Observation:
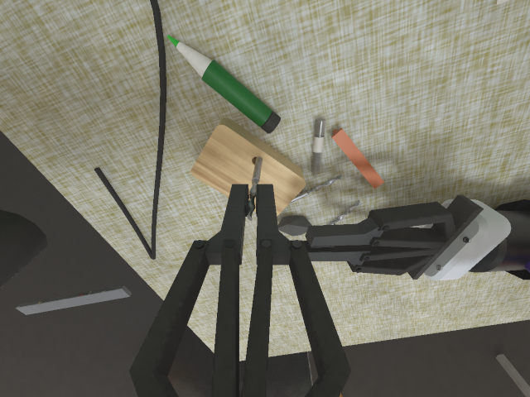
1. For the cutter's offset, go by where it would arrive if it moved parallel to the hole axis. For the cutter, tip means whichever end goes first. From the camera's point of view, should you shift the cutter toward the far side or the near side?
The far side
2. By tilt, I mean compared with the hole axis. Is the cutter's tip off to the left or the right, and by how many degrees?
The right, 3°
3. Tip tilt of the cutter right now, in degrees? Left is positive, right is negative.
-3°
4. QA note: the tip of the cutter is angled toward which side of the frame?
Right
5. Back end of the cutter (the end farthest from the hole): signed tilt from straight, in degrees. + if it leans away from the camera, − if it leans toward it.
10°
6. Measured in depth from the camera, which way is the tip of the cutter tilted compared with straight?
Toward the camera
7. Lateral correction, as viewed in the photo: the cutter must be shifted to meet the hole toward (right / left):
Left
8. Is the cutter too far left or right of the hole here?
right
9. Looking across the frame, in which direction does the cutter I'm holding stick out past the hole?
To the right.
